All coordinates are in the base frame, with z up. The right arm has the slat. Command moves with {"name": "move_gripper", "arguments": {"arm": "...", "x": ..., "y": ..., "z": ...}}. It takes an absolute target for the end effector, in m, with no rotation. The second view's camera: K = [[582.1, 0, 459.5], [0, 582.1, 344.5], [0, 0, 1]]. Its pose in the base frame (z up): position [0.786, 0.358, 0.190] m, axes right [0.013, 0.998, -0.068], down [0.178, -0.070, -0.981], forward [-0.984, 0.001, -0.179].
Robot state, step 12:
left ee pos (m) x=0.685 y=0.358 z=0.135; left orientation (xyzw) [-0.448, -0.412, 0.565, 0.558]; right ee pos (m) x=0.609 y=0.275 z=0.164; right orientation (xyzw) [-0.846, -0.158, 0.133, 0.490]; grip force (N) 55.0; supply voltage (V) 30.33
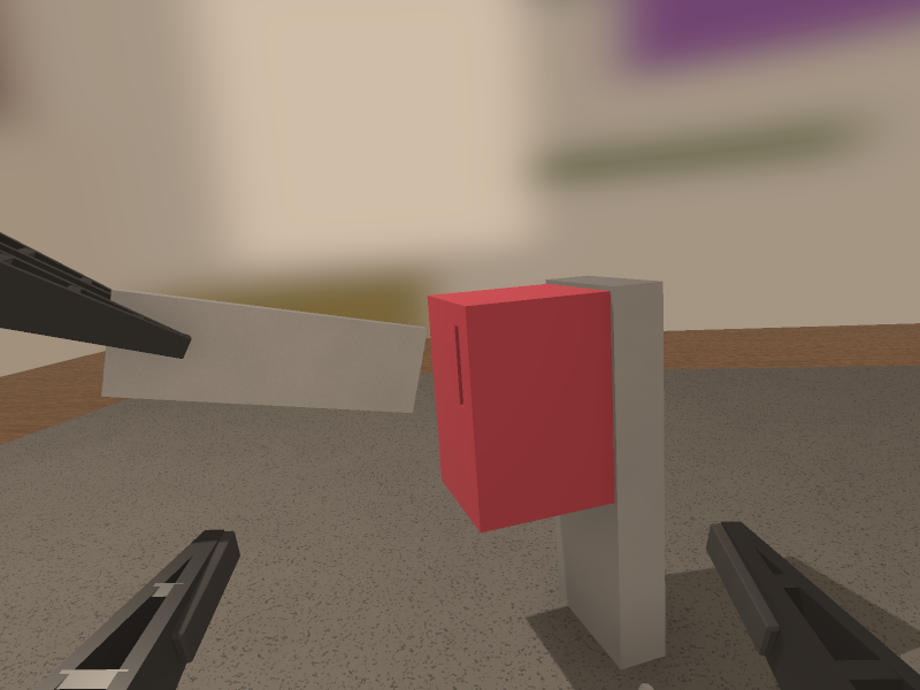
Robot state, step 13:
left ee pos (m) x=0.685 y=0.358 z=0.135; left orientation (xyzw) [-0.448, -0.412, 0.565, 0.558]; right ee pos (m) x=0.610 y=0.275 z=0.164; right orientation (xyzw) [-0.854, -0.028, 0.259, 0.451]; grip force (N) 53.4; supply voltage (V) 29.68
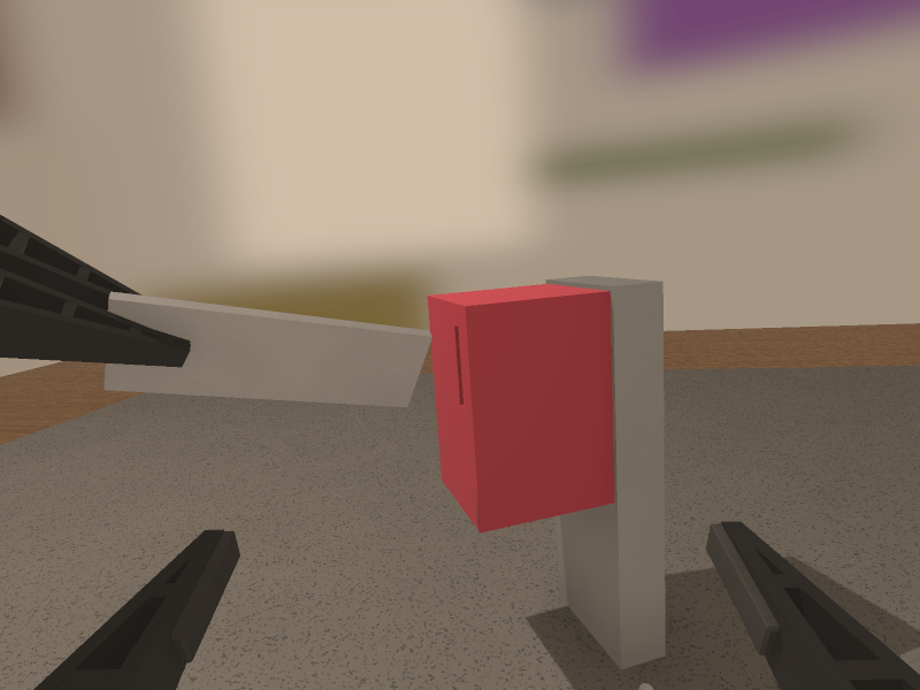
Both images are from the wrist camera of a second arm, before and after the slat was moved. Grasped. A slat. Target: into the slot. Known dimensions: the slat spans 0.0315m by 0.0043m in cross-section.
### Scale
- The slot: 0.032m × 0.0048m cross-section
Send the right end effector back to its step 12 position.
{"name": "move_gripper", "arguments": {"arm": "right", "x": 0.609, "y": 0.275, "z": 0.164}}
